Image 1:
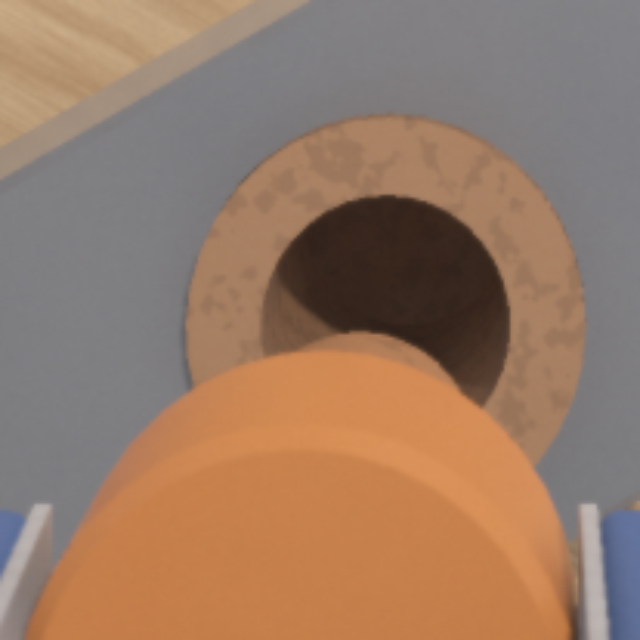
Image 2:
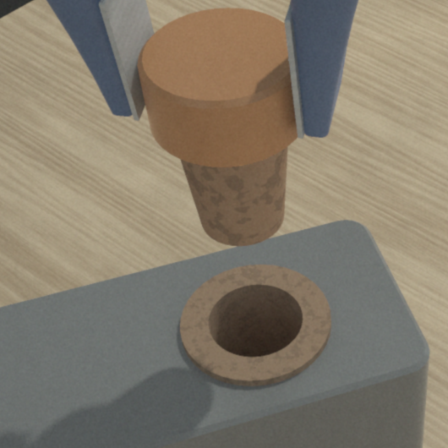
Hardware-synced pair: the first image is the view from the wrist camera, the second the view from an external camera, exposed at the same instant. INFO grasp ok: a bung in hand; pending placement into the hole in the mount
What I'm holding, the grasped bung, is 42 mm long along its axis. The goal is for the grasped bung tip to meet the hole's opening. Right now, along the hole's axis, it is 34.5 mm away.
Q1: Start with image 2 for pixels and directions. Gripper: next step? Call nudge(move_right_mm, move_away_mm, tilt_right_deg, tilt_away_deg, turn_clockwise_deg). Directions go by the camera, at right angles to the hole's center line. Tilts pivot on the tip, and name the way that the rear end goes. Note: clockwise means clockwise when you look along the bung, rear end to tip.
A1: nudge(0.0, 0.0, 0, 0, 0)
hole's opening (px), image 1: x=385, y=325
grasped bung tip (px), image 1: x=357, y=459
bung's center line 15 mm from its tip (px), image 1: x=340, y=538
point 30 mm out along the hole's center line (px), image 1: x=362, y=438
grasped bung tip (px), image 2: x=242, y=216
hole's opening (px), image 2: x=255, y=319
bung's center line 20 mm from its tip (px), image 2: x=233, y=144
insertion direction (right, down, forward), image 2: [0.01, 0.67, 0.75]
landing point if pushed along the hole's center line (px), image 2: x=255, y=319
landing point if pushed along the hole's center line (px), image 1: x=385, y=324
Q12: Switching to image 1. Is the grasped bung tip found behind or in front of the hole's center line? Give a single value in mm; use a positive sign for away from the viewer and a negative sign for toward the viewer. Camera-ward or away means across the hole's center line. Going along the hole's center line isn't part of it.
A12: 0.0
